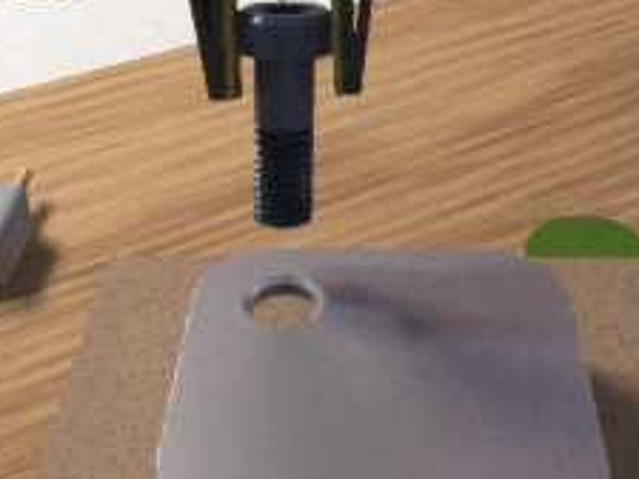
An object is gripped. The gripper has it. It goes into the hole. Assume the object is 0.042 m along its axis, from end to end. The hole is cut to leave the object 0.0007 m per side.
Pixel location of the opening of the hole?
x=283, y=299
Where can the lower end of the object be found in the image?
x=283, y=218
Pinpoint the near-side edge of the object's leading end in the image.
x=284, y=229
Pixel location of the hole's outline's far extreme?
x=282, y=278
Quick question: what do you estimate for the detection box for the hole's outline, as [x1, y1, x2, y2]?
[249, 278, 317, 322]
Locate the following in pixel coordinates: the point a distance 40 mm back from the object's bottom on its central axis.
x=285, y=19
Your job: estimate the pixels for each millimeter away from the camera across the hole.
3.3
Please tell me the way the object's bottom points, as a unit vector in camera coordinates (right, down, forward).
[-0.01, 0.97, 0.23]
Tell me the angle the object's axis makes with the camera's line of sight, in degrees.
68°
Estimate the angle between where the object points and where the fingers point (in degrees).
14°
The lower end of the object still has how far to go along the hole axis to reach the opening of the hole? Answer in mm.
12 mm
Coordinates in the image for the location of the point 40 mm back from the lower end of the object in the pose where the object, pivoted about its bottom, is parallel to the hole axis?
x=273, y=36
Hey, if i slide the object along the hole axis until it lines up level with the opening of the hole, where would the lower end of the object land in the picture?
x=286, y=268
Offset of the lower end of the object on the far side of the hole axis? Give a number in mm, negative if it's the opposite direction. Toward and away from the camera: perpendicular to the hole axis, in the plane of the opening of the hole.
10
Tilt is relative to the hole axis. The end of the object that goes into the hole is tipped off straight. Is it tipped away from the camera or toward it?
toward
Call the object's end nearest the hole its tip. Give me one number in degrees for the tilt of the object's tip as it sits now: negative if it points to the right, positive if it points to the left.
+3°
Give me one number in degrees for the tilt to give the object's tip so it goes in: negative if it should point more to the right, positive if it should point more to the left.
-3°
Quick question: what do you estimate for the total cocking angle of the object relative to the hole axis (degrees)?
14°
